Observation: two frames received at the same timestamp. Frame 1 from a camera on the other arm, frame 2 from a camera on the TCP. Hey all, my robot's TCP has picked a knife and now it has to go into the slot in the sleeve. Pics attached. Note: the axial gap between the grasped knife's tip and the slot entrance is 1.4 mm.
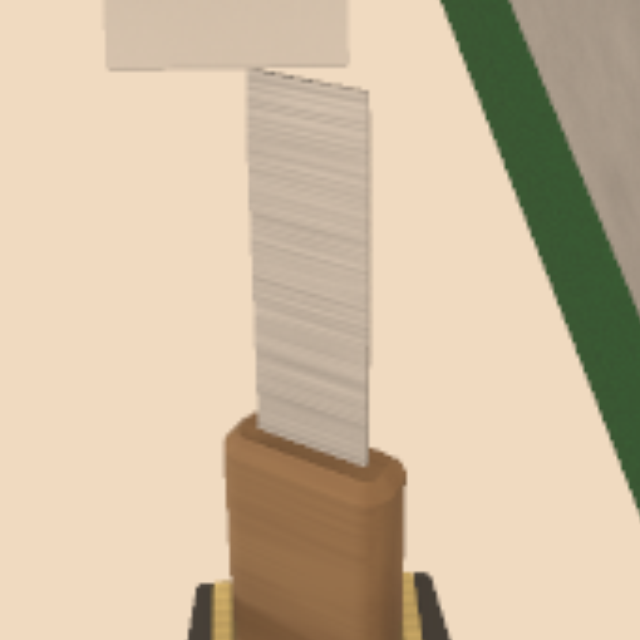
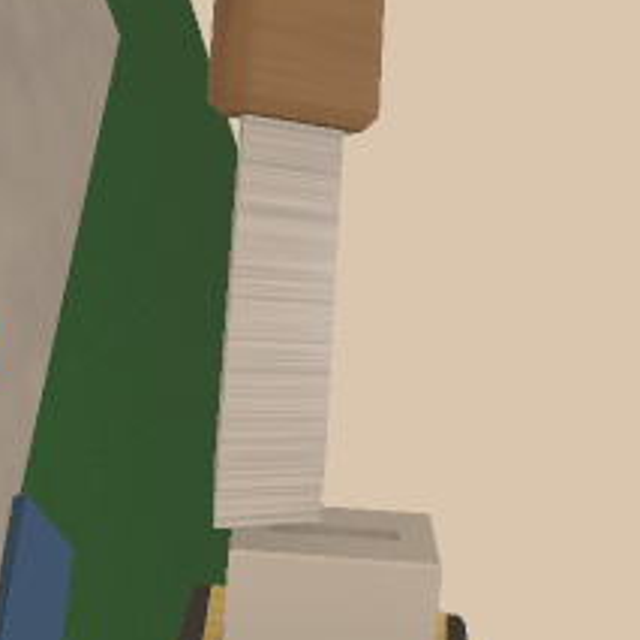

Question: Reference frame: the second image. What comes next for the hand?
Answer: Swing the knife's back end 20 degrees towards the camera, pivoting on its leading end. Roll it 30 degrees clockwise, as seen from its back end. Move the knife 8.3 mm right and 2.4 mm away from the camera. Then push it straight in.
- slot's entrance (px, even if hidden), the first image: (229, 67)
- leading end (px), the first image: (306, 79)
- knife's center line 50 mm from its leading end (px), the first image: (312, 443)
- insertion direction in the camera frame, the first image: [-0.02, -0.99, -0.11]
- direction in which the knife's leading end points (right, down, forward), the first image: [-0.04, -0.89, -0.44]
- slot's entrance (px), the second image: (334, 530)
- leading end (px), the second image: (267, 524)
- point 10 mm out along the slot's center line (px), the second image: (340, 456)
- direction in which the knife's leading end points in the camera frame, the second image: [-0.06, 0.98, -0.18]
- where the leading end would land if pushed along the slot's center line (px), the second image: (266, 535)
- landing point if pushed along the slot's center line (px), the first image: (306, 66)
